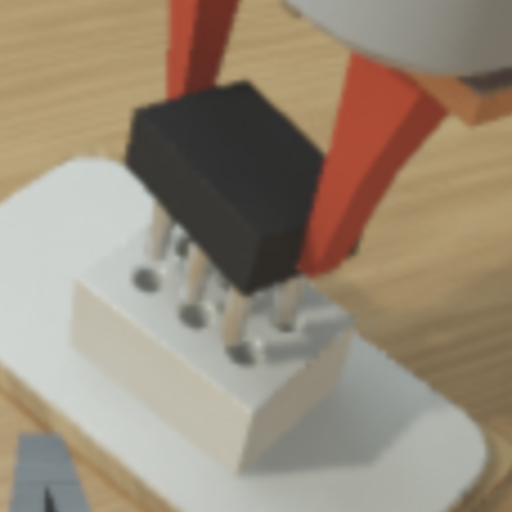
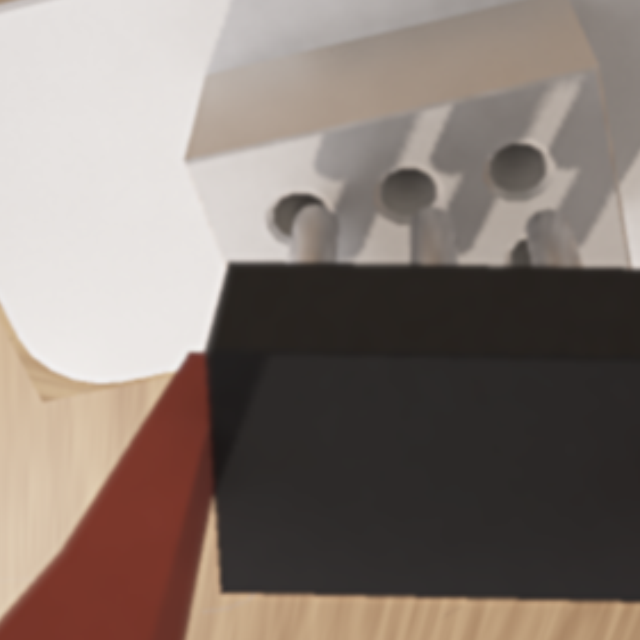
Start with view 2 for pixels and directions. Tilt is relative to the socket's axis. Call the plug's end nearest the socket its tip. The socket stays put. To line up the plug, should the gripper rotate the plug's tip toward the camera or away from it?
Rotate the tip 6° toward the camera.

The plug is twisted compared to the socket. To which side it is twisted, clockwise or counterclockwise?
Clockwise

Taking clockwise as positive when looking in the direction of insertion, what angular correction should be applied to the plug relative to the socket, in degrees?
-14°

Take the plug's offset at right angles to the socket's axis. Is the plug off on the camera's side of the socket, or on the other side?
the other side

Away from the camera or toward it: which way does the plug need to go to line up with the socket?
toward

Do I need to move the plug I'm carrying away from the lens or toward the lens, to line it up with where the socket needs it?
I need to move it toward the lens.
